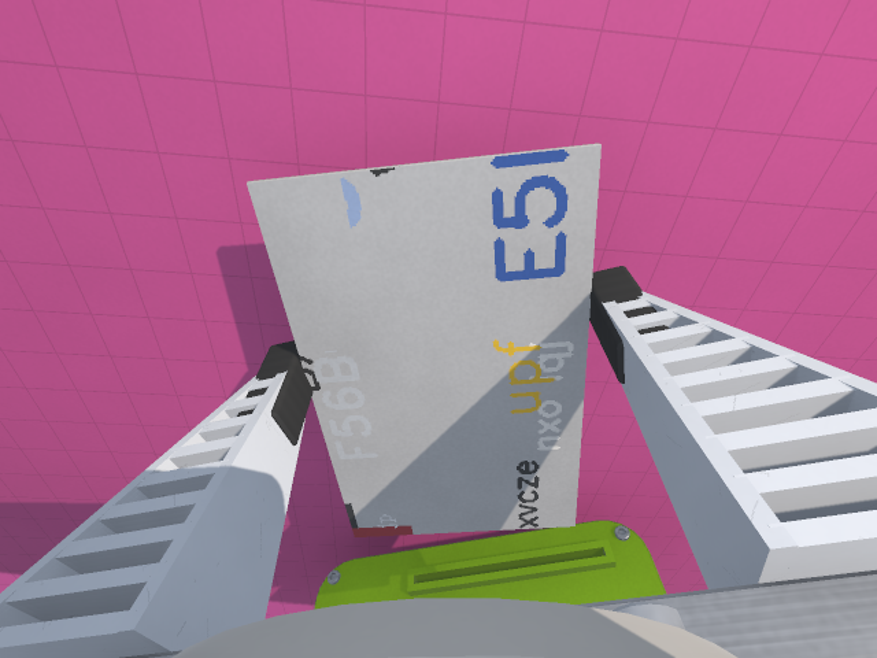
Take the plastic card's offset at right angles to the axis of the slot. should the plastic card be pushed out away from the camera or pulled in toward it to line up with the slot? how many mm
pushed out away from the camera, 1.7 mm
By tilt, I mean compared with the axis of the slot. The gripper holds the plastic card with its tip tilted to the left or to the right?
The tip is tilted to the left.
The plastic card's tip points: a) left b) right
a
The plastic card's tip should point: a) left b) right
b
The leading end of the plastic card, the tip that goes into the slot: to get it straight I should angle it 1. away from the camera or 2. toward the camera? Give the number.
1
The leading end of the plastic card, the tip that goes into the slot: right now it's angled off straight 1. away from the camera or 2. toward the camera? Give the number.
2
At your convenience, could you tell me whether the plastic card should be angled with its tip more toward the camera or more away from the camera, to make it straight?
Away
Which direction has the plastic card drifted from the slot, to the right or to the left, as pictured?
It has drifted to the left.
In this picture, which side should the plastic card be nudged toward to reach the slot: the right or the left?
It should be nudged toward the right.
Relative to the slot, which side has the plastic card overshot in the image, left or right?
Left
